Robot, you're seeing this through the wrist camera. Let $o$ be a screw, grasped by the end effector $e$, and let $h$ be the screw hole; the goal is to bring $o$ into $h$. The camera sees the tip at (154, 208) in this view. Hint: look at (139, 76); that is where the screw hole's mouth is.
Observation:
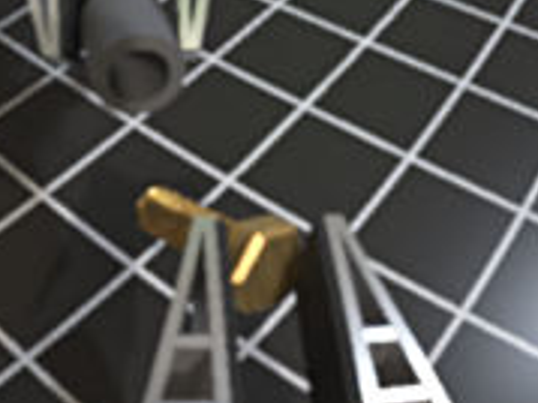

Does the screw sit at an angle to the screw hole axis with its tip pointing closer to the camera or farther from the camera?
Farther
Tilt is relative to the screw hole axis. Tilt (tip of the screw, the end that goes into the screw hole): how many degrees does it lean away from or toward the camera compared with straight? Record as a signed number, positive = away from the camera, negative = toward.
13°
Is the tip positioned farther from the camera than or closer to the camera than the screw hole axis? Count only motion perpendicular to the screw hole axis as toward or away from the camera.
Farther
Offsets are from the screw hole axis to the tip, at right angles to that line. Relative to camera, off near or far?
Far
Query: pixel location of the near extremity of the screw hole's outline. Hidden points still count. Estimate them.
(132, 50)
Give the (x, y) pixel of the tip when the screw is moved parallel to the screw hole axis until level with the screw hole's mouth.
(152, 199)
